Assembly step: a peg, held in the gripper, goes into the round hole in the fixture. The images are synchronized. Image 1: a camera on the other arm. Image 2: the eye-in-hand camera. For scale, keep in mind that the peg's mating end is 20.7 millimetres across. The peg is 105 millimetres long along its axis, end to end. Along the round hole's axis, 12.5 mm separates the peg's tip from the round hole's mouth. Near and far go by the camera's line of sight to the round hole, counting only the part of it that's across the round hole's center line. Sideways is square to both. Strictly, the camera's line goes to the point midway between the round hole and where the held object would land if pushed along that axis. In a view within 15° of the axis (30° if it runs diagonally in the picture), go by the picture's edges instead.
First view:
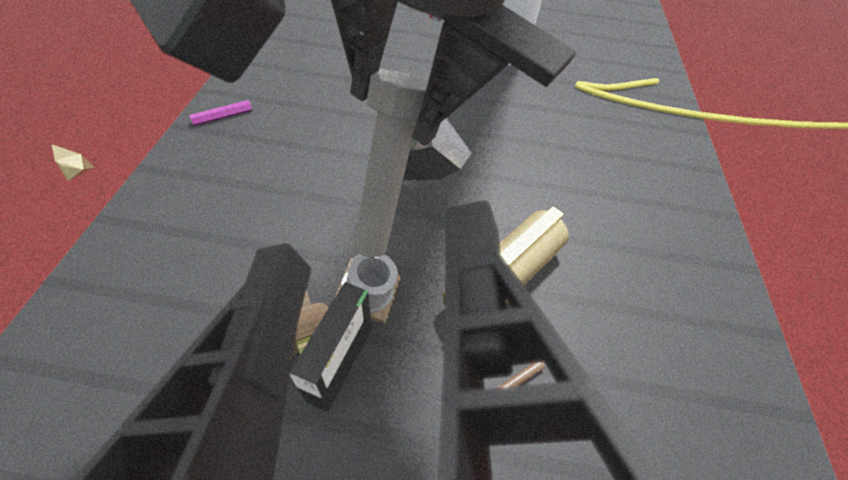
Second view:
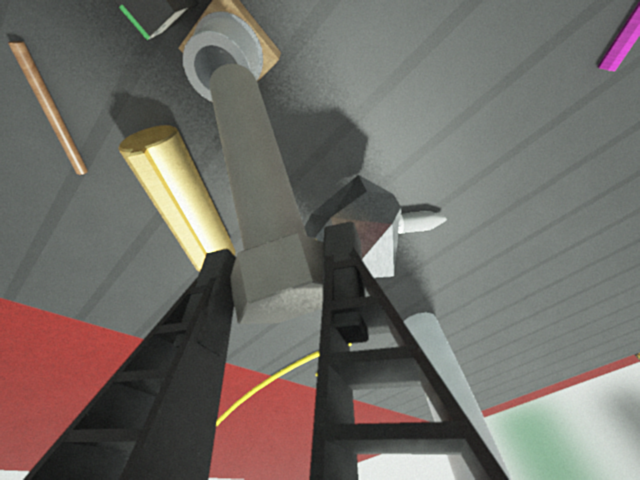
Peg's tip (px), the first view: [369, 249]
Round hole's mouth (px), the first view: [373, 272]
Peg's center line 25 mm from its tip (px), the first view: [376, 215]
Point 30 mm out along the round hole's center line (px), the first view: [382, 247]
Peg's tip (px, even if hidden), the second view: [233, 84]
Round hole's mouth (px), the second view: [217, 71]
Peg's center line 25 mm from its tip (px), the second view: [243, 122]
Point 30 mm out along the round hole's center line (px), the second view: [199, 100]
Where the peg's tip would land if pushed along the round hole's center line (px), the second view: [238, 73]
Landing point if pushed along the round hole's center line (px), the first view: [366, 259]
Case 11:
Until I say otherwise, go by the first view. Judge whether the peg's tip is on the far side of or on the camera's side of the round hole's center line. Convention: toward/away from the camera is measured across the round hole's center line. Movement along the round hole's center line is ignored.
Far side
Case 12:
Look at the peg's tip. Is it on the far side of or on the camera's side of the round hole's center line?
Far side
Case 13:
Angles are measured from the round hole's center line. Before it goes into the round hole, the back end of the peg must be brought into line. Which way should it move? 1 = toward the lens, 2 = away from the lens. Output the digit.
1
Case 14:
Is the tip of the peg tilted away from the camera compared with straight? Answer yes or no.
no
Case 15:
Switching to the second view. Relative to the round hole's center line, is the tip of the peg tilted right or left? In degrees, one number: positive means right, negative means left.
-23
